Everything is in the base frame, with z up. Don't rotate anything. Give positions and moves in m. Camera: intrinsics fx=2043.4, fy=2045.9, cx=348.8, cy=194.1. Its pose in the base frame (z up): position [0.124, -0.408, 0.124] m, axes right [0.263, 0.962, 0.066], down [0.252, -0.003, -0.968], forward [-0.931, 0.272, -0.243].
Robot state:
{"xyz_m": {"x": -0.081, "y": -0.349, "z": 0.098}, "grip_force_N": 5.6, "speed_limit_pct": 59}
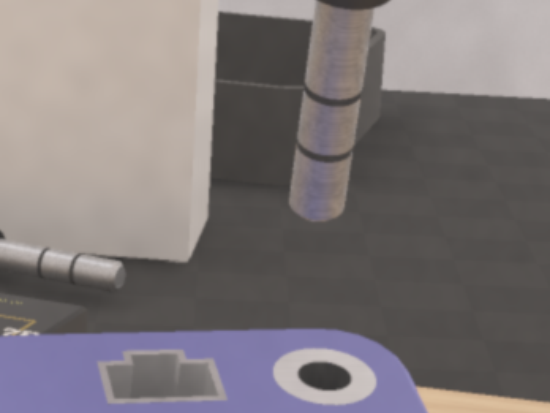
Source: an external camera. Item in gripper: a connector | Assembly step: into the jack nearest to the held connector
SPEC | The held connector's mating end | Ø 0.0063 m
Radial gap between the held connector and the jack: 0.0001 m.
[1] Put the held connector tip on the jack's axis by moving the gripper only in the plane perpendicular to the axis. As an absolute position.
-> {"x": -0.080, "y": -0.346, "z": 0.098}
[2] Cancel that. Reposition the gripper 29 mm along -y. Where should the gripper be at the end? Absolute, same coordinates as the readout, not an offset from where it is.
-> {"x": -0.081, "y": -0.378, "z": 0.098}
